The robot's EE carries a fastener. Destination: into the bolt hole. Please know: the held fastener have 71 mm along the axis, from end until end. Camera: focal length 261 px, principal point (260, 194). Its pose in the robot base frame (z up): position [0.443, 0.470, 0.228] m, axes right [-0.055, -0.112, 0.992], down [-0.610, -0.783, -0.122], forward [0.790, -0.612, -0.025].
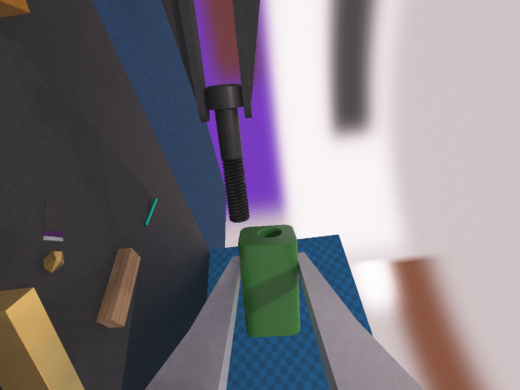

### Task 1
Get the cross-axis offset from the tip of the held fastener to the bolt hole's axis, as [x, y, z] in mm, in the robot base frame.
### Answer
[1.1, -1.5, 16.6]
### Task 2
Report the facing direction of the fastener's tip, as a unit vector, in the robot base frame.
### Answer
[-0.34, -0.94, -0.03]
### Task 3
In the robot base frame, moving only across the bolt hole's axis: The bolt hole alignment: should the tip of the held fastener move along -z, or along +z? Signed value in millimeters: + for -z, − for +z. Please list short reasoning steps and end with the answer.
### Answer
Move right ≈ 16.6 mm, along [0.01, -0.07, 1.00]
Move to the far side ≈ 0.9 mm, along [0.92, -0.39, -0.04]
z: 16.6 × 1.0 + 0.9 × -0.04 = 16.6 mm
So: -16.6
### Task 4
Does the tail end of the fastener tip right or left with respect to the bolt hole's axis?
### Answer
Left
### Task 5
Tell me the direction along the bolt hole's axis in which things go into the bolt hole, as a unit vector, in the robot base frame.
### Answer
[-0.40, -0.92, -0.06]
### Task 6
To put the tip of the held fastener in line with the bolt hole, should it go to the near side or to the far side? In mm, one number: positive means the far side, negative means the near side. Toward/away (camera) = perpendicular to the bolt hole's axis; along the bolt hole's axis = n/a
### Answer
0.9
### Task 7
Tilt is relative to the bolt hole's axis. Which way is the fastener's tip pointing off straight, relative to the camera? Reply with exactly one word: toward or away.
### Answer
away
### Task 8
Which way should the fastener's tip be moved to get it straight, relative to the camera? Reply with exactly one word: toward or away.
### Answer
toward
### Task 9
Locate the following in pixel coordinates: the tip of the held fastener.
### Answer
(239, 218)
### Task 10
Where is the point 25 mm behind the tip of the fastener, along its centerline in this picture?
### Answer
(234, 176)
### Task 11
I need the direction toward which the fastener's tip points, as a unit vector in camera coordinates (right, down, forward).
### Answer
[0.09, 0.95, 0.31]
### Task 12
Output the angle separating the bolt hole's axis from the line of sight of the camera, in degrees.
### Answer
67
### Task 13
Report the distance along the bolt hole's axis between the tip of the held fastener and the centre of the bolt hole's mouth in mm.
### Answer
10.3 mm
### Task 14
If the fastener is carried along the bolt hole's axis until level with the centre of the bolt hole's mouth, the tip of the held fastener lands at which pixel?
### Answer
(241, 235)
